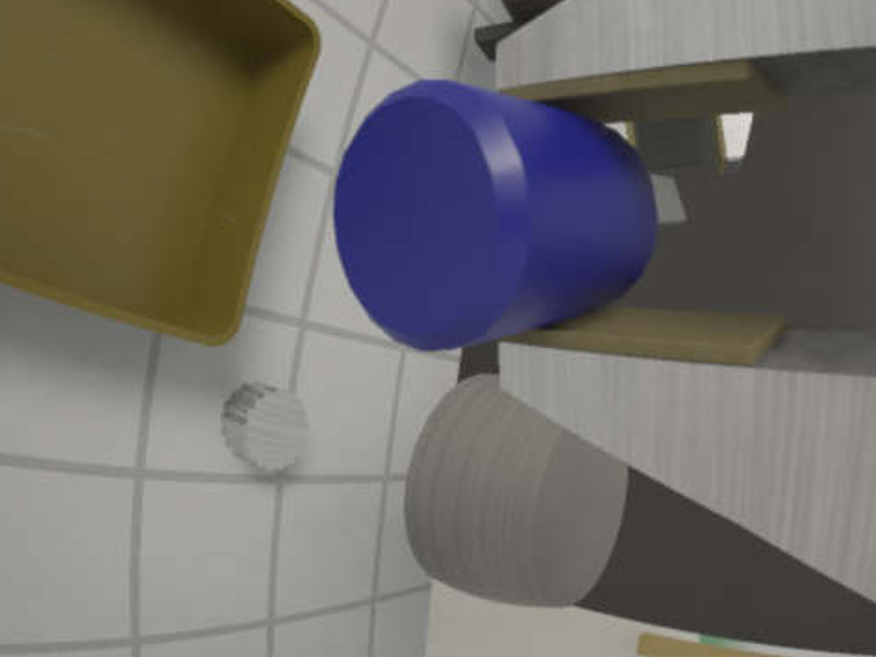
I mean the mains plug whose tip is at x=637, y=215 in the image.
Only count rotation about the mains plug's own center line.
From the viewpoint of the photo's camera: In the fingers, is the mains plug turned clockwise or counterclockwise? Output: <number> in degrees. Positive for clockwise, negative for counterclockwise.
-18
